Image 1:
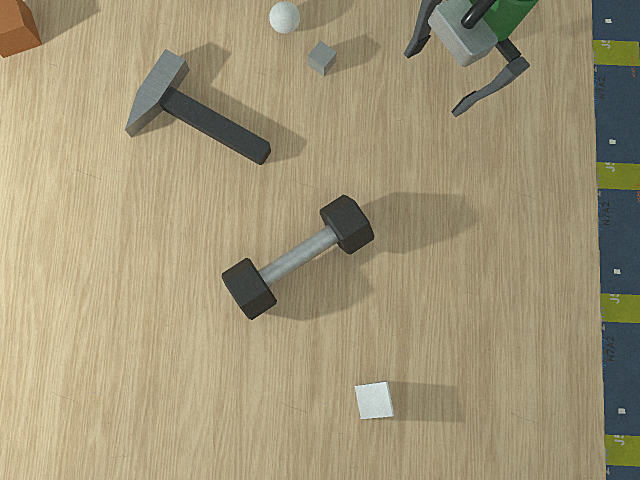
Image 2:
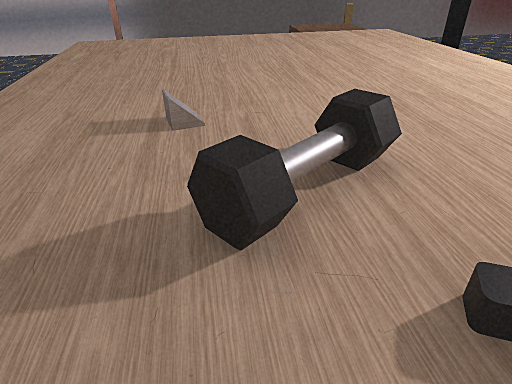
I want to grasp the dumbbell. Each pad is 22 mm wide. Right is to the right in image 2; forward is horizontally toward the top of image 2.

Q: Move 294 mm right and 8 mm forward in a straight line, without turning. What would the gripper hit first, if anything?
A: Nothing
